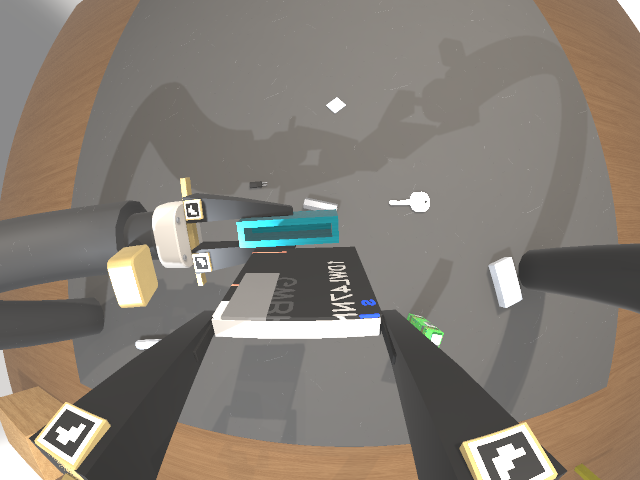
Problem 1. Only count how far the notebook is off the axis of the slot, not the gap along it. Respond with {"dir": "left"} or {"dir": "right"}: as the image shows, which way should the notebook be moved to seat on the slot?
{"dir": "left"}
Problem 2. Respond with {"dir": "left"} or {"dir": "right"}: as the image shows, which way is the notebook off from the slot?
{"dir": "right"}
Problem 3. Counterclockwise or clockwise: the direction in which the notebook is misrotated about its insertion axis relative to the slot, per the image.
clockwise
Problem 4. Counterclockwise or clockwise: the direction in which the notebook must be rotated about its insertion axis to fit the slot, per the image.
counterclockwise
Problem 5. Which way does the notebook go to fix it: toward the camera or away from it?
Toward the camera, 3.8 mm.
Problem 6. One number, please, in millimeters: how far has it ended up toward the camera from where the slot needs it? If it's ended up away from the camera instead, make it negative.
-3.8 mm
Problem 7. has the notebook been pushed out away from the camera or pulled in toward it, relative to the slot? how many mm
pushed out away from the camera, 3.8 mm
